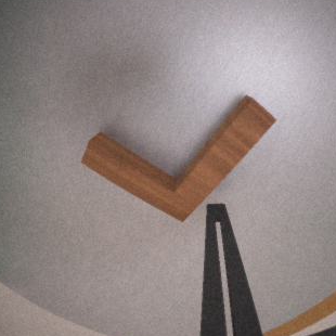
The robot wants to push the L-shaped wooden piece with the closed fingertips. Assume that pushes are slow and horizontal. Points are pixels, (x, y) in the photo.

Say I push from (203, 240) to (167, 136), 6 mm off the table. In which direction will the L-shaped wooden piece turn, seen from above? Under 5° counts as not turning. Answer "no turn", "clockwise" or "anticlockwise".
clockwise
